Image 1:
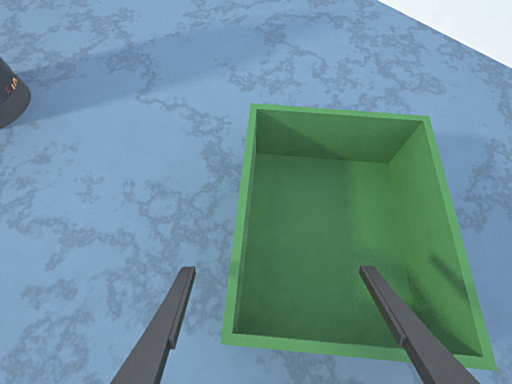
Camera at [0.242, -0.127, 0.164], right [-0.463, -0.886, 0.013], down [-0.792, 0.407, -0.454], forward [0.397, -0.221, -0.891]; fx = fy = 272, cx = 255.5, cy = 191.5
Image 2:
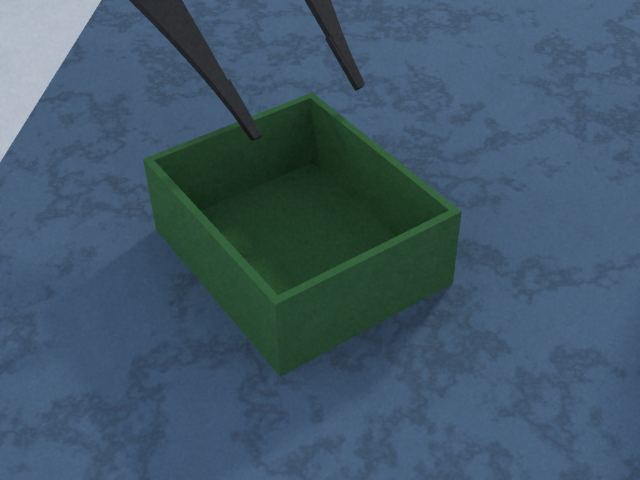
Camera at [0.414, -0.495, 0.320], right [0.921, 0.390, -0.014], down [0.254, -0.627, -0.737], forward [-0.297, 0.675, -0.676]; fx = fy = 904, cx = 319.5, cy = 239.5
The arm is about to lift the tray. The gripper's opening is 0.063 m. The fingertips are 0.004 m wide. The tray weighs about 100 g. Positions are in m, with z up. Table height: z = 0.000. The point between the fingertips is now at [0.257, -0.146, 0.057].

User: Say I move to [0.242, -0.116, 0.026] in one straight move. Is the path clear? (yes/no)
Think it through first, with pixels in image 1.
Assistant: Path of the gripper's tip: [277, 269] to [228, 344]
Height above the table: 0.057 m to 0.026 m
After 0.025 m, a finger hits the tray at [334, 343].
Answer: no

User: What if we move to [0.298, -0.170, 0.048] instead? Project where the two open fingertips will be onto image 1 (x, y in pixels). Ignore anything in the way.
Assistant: [213, 173] and [340, 172]

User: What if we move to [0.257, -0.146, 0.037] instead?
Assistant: [204, 278] and [343, 277]

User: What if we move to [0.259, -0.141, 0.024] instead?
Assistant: [196, 283] and [324, 282]

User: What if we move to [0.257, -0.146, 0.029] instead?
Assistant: [208, 280] and [339, 279]

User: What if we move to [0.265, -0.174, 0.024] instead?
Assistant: [251, 243] and [370, 243]

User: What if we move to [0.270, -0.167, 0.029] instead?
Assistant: [235, 236] and [357, 236]
